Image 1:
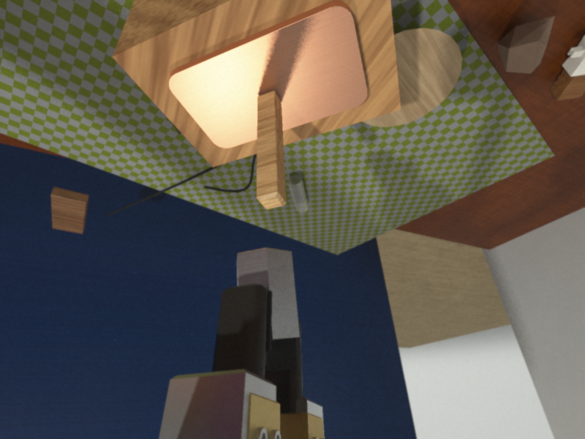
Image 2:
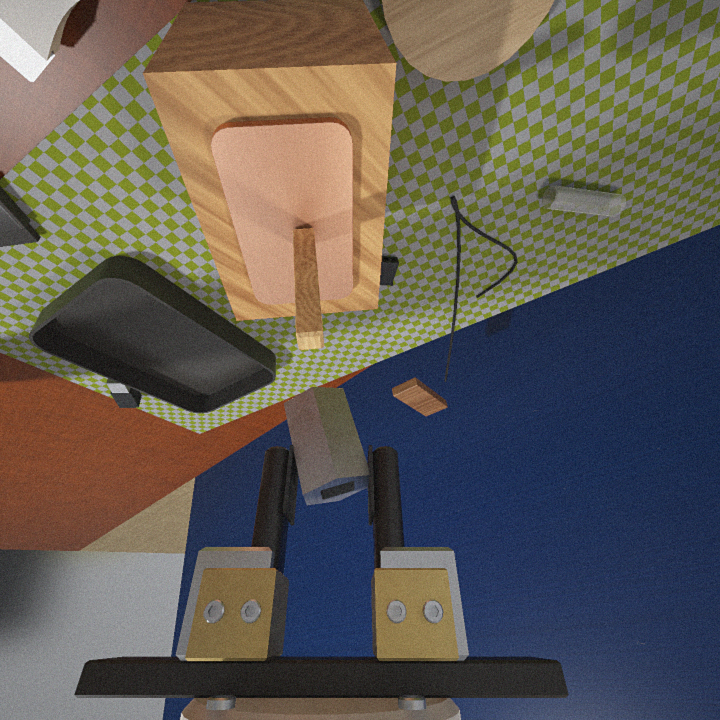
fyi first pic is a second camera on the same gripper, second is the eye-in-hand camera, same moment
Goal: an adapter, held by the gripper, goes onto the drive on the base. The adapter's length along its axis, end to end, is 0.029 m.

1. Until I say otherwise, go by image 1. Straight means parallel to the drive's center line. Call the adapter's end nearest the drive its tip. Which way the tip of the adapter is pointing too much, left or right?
It points too much to the left.
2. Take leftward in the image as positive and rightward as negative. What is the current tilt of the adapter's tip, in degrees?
3°
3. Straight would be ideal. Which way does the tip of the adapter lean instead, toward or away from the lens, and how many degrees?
Toward the lens, 9°
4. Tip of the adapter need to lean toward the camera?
No
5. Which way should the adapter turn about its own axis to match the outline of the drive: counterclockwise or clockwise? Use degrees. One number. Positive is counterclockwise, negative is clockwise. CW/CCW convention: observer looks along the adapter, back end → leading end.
0
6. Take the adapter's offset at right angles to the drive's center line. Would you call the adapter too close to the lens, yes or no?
No
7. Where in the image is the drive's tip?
(271, 203)
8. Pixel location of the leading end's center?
(263, 256)
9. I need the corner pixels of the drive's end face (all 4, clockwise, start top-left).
(258, 200), (276, 195), (284, 205), (266, 210)
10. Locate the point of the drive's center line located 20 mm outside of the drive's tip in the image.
(272, 247)
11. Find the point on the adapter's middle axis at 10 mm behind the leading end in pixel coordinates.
(264, 282)
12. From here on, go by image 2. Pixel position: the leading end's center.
(315, 403)
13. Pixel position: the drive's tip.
(310, 343)
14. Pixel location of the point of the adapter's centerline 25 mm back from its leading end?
(334, 475)
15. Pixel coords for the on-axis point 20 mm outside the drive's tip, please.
(313, 390)
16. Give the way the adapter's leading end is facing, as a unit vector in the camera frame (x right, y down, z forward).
[-0.28, -0.78, 0.55]
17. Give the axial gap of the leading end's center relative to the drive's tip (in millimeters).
22.6 mm
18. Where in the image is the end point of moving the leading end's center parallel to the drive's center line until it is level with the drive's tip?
(311, 349)
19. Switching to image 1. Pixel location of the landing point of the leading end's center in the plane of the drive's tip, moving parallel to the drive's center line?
(263, 205)
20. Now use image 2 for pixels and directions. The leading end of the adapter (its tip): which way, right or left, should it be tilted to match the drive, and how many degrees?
Right, 10°
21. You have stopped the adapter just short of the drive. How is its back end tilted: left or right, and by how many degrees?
Right, 10°
